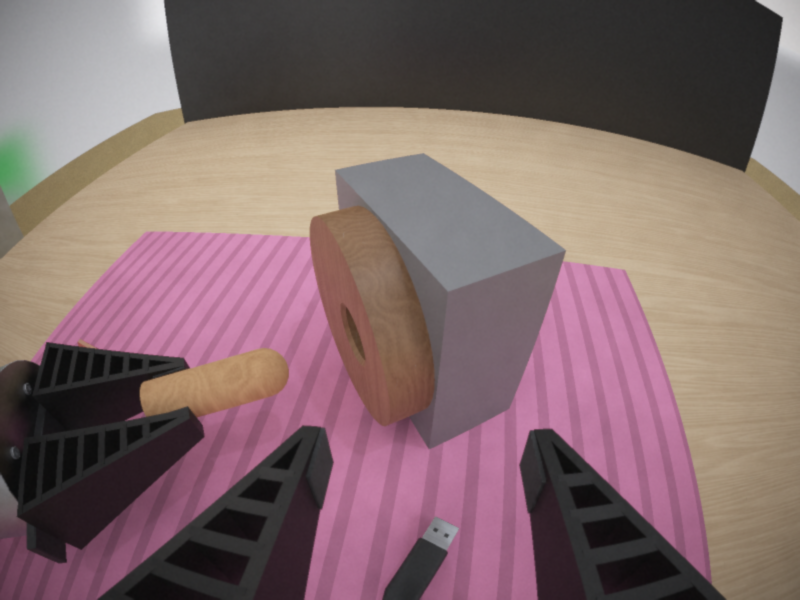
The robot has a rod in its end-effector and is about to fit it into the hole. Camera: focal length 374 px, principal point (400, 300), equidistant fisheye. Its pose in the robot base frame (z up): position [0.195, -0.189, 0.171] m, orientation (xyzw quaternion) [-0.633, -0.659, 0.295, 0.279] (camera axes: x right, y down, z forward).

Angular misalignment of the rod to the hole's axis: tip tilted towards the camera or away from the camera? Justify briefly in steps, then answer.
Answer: If it were straight, the rod would be seen about 91° from end-on
It's seen about 93° from end-on
Its back end leans 93 - 91 = 2° away from the camera, so its tip points towards the camera
=> Towards

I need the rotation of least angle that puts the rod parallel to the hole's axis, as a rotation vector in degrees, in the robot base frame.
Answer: [0, 0, 3]

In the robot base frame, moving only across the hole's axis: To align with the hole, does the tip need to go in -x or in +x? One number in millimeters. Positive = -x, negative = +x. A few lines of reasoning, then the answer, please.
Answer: Move down in the image ≈ -3.2 mm, along [0.66, 0.36, -0.66]
Move away from the camera ≈ 2.8 mm, along [-0.58, -0.32, -0.75]
x: -3.2 × 0.66 + 2.8 × -0.58 = -3.7 mm
=> 3.7

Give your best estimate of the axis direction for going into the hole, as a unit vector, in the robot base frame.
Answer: [-0.48, 0.88, 0.00]

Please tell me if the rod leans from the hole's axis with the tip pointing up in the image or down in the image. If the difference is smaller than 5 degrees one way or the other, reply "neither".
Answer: neither
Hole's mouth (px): (352, 335)
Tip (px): (287, 365)
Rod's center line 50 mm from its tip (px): (175, 398)
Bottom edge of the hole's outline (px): (362, 362)
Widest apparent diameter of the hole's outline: 58 px
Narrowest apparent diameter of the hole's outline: 11 px
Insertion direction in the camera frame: [0.90, -0.30, 0.33]
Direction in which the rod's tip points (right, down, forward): [0.92, -0.27, 0.29]

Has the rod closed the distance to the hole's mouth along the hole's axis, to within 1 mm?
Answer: No
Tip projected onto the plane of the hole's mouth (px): (356, 341)
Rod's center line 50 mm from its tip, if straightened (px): (175, 403)
